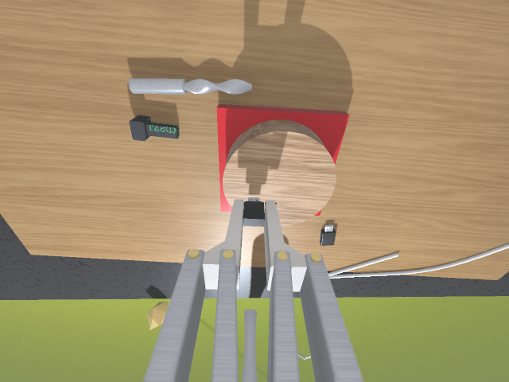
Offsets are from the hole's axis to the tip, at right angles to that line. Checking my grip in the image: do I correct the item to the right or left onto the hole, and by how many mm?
Right, 11.9 mm

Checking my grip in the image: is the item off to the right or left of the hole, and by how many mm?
Left, 11.9 mm

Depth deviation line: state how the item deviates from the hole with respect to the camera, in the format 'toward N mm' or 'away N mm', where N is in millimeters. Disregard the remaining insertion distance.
toward 6.8 mm

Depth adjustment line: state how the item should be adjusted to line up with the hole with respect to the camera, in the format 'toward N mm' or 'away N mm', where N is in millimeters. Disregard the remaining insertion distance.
away 6.8 mm
